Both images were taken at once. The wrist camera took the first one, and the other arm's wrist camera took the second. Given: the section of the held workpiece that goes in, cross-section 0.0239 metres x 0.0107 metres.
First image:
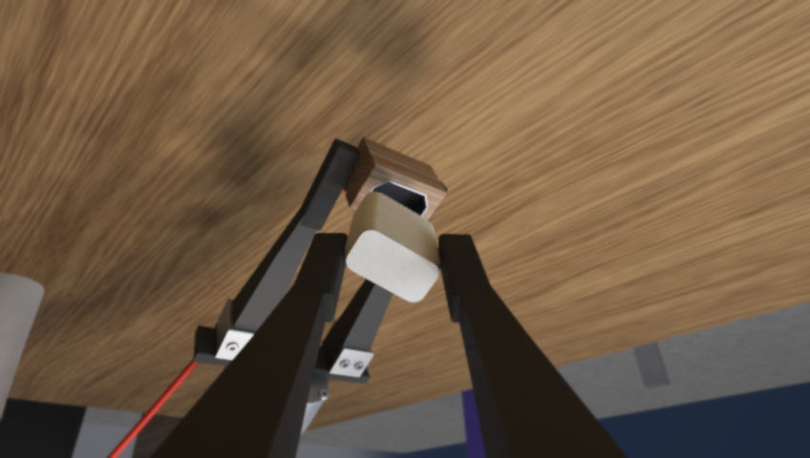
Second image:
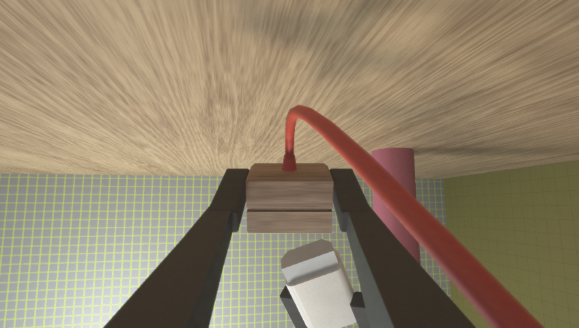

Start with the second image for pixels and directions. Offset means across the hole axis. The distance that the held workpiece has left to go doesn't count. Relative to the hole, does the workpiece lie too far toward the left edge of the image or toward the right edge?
It lies too far toward the right edge.
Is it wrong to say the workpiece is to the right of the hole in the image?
No
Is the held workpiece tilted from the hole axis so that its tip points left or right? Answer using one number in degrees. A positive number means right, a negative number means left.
-20
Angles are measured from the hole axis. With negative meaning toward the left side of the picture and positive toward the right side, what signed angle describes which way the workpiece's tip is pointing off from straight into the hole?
-20°
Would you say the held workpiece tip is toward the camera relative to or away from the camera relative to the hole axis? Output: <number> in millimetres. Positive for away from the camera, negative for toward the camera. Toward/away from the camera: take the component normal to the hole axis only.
0
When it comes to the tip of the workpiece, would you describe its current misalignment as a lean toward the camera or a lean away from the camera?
Toward
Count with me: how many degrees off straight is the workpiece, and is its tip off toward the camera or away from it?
8 degrees, toward the camera.
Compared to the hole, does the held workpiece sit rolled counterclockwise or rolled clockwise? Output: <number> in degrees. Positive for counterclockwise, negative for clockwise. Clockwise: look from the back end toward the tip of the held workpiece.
-3
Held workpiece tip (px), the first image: (393, 216)
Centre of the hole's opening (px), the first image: (399, 200)
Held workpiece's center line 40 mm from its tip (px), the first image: (392, 264)
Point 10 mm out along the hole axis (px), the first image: (406, 215)
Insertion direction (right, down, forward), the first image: [-0.27, -0.59, 0.76]
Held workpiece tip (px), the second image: (305, 251)
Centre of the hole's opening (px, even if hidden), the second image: (289, 222)
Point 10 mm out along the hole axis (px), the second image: (289, 243)
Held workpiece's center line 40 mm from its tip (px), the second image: (333, 314)
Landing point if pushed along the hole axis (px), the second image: (306, 222)
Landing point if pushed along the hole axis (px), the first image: (384, 194)
